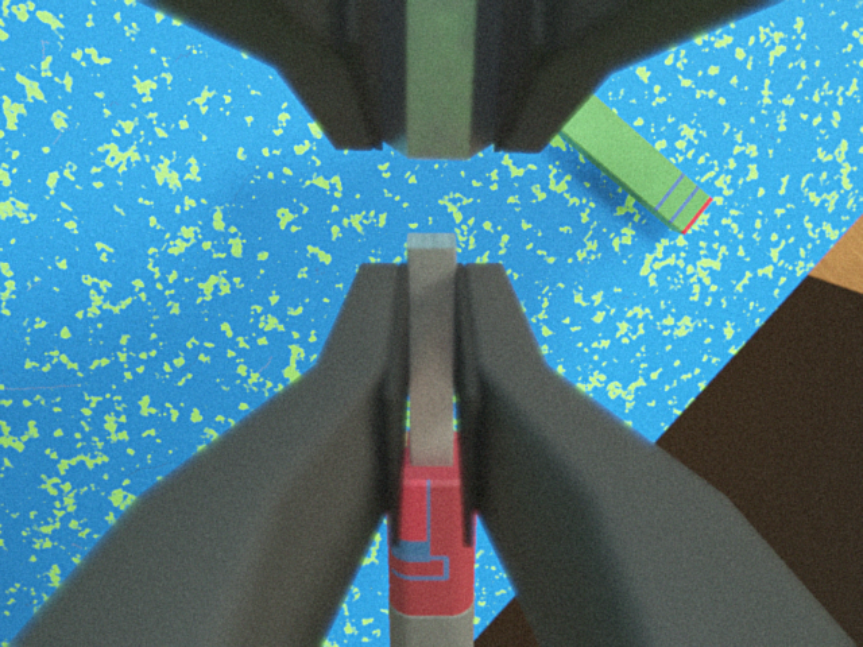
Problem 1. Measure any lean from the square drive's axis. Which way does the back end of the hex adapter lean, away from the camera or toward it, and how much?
Toward the camera, 8 degrees.

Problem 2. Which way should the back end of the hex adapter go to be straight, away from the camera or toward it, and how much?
Away from the camera, 8 degrees.

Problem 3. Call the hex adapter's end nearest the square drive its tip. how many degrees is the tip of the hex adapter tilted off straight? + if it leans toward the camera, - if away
-8°

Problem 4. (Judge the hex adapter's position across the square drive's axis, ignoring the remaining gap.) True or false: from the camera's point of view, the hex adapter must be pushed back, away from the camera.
False

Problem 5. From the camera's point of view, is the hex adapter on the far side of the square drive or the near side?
The far side

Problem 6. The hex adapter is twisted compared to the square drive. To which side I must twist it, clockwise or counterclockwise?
Counterclockwise

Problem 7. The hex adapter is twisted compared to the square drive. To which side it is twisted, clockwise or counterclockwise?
Clockwise

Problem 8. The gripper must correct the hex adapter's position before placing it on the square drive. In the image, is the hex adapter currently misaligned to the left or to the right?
To the right

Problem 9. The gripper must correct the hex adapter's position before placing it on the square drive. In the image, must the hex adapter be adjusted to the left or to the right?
To the left
